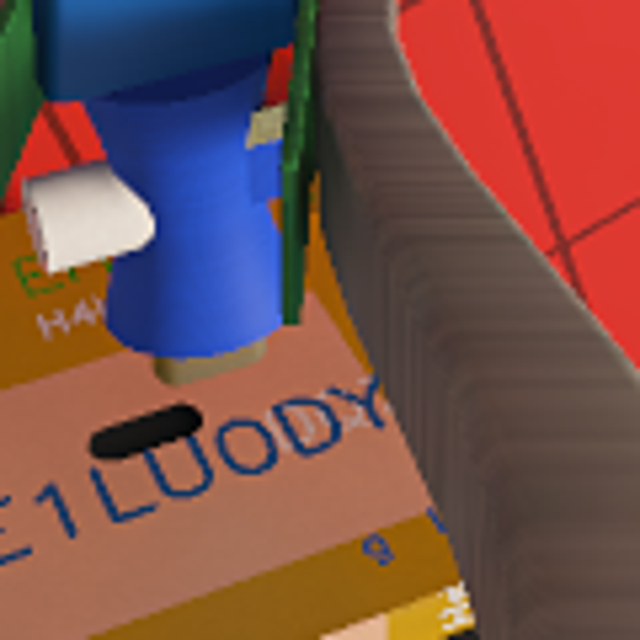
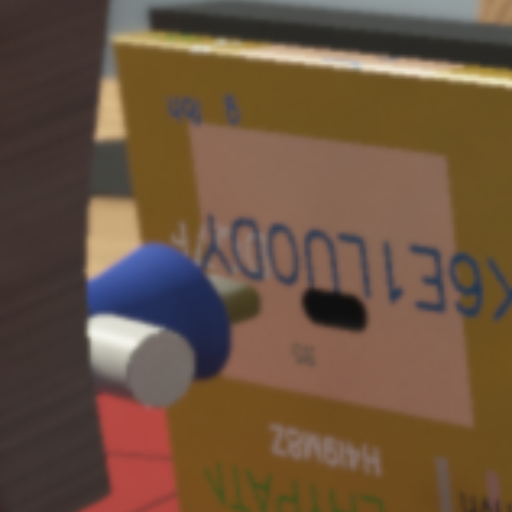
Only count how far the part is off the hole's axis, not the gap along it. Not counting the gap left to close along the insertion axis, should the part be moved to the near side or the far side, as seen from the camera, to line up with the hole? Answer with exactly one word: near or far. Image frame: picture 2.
near
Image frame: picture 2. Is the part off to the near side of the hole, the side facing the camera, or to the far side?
far
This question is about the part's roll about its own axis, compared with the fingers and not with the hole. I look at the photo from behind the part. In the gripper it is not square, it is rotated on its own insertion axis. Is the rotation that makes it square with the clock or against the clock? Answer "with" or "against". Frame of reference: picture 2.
with
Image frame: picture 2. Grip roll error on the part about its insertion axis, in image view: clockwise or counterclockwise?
counterclockwise
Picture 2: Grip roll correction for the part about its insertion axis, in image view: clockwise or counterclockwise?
clockwise
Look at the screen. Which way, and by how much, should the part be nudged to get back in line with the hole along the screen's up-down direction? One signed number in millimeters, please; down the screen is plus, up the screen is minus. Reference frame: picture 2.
+4 mm
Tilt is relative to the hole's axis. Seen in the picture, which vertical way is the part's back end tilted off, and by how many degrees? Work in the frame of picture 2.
Down, 4°
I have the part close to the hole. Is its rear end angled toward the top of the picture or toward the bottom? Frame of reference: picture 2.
Bottom
